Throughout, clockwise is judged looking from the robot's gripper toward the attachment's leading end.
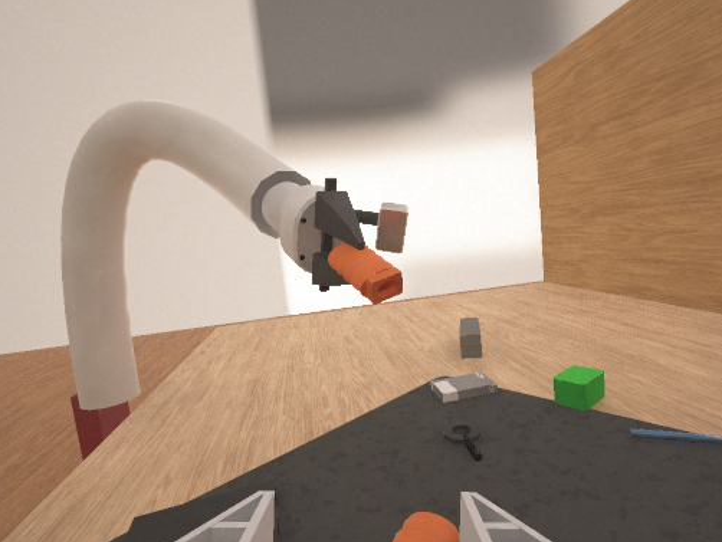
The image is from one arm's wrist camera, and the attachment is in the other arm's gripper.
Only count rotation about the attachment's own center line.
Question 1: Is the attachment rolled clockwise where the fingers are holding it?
yes
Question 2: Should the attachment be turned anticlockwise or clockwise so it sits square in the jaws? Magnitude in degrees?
12 degrees anticlockwise
